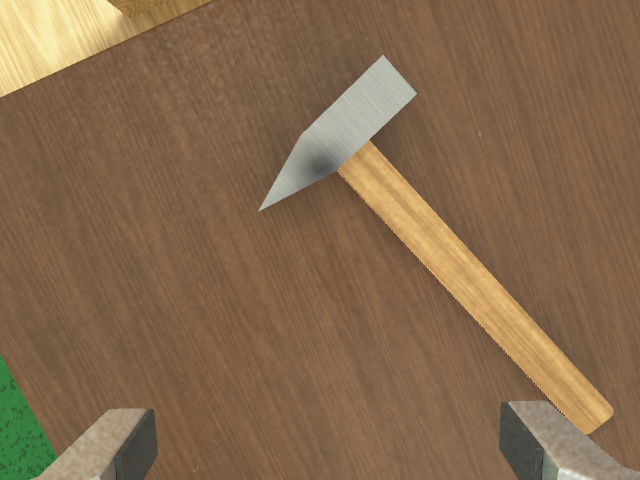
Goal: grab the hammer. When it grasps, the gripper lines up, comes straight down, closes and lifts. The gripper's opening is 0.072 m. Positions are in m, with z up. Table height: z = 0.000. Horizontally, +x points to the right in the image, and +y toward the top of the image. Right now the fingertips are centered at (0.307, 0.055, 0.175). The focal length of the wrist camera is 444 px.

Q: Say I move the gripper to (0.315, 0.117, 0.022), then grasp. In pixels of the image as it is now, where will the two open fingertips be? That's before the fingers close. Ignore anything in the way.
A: (272, 155) and (408, 151)

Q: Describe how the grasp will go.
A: It's held firmly, and lifts cleanly.

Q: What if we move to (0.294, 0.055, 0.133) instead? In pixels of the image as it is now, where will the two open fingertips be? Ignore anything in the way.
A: (163, 350) and (401, 346)

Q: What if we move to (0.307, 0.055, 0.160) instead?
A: (178, 396) and (475, 390)

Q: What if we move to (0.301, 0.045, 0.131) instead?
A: (190, 379) and (423, 374)

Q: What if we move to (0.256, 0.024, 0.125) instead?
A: (65, 429) and (281, 425)

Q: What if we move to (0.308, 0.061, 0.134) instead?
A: (208, 335) and (450, 330)

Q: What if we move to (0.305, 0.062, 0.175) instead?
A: (147, 400) and (494, 393)
